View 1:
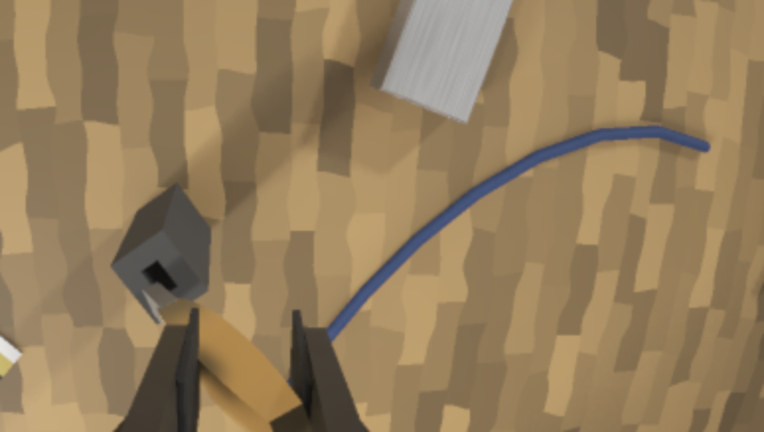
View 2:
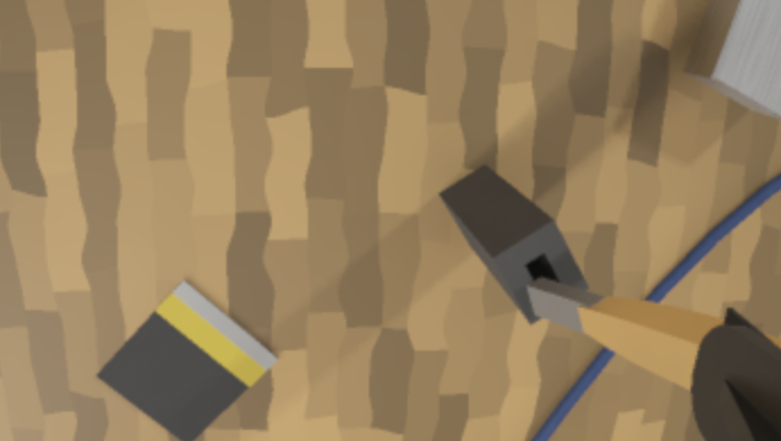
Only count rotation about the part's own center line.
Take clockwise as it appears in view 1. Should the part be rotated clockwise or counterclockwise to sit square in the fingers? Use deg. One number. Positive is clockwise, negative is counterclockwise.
24
